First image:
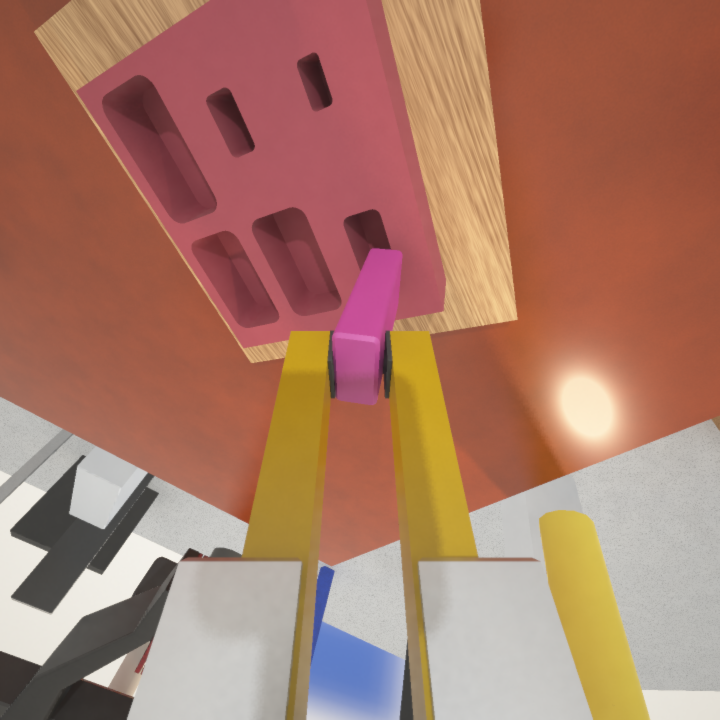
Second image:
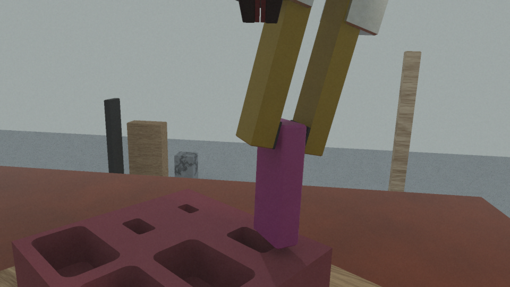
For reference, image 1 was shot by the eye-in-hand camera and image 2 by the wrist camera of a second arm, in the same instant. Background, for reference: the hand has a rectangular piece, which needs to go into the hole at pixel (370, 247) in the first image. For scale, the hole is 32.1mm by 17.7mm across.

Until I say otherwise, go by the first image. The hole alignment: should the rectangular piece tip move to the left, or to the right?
Left
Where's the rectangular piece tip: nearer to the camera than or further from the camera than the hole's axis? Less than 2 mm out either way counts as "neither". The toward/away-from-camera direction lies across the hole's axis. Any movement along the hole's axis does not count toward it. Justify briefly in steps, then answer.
The first image: tip at [384, 278], hole at [370, 247]
The second image: tip at [274, 236], hole at [253, 238]
Let g be the gap along the axis, d the offset away from the first image's camera, and s the offset to the right in the first image
s ≈ 11.4 mm
In the first image it looks 9.3 mm out along the axis: 0.42 g + 0.91 d - 0.07 s = 9.3
In the second image it looks 1.4 mm out along the axis: 0.88 g - 0.47 d + 0.06 s = 1.4
Solving: g = 5.4 mm, d = 8.6 mm
=> Further
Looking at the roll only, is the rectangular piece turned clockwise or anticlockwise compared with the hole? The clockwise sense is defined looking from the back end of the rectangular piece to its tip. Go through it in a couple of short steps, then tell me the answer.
Across its tip, its midline runs from [371, 277] to [397, 280]
Matched to the hole, that would run from [372, 281] to [397, 275]
So it's rolled about 21° clockwise
=> Clockwise
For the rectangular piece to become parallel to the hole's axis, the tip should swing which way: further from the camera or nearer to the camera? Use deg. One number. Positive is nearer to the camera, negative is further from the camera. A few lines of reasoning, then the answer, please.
Tip at [384, 278]
50 mm back along its center line: [365, 340]
If it were straight, that would be at [361, 341]
The difference has a component of 2.0 px nearer to the camera
At about 2.18 px/mm, that's 2.0 / 2.18 = 0.9 mm
Its back end leans asin(0.9 / 50) = 1° that way, so its tip points further from the camera
=> 1
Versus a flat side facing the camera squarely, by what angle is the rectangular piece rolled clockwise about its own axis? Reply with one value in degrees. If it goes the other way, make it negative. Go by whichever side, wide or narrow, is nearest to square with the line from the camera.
-13
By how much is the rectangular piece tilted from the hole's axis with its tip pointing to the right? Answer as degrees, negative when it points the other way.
-1
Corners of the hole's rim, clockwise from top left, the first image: [340, 218], [378, 207], [399, 274], [364, 282]
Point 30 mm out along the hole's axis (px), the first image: [356, 277]
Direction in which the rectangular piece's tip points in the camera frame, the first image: [0.19, -0.62, 0.76]
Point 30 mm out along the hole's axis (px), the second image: [254, 192]
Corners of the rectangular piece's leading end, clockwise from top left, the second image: [254, 229], [272, 225], [296, 245], [277, 249]
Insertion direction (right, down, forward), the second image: [-0.03, 0.97, 0.22]
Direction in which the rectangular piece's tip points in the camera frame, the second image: [-0.05, 0.98, 0.20]
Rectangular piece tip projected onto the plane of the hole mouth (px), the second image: [274, 245]
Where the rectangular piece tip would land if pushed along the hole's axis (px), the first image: [386, 273]
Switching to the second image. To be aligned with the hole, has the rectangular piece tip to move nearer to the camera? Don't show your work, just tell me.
No
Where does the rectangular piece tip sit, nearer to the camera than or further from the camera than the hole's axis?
Nearer
